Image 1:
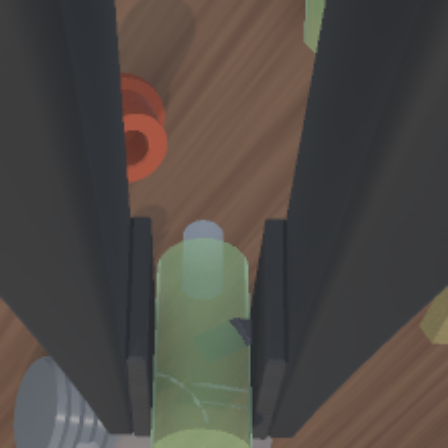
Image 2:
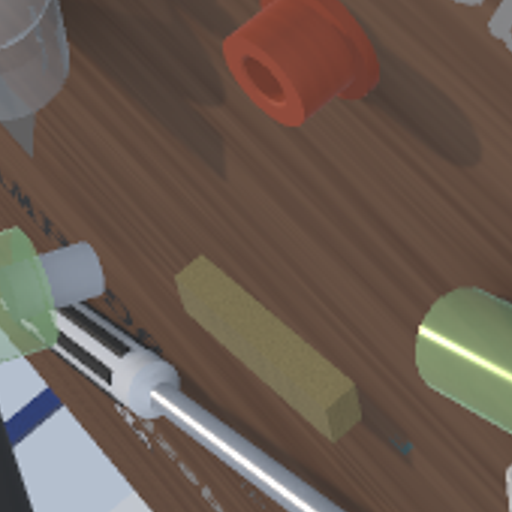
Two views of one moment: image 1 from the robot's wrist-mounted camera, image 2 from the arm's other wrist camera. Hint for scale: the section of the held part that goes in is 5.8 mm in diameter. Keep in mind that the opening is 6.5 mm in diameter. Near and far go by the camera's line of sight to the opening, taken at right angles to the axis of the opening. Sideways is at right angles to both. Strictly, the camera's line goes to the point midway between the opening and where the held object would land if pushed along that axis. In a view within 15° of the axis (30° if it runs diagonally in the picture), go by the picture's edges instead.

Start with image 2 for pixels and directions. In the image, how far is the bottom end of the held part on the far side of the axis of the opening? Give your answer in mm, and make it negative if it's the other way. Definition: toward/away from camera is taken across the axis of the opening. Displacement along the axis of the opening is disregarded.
-0.8
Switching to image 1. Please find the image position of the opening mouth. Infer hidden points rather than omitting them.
x=130, y=149
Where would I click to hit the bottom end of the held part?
x=203, y=234
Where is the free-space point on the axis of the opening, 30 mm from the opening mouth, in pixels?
x=186, y=258
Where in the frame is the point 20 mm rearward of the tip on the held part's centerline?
x=202, y=342
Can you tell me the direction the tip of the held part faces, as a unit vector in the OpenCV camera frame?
[0.03, -0.85, 0.52]
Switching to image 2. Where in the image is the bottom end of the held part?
x=93, y=267
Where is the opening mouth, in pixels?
x=262, y=81
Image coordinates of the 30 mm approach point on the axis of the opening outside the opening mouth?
x=62, y=242
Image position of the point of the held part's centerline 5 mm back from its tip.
x=50, y=281
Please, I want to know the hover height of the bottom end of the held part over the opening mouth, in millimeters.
29.2
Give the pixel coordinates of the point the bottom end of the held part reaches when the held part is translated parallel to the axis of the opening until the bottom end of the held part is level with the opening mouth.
x=289, y=107
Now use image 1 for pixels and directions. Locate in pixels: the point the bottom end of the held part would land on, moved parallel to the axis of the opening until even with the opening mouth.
x=146, y=129
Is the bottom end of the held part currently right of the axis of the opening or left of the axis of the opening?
right
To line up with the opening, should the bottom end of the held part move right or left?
left
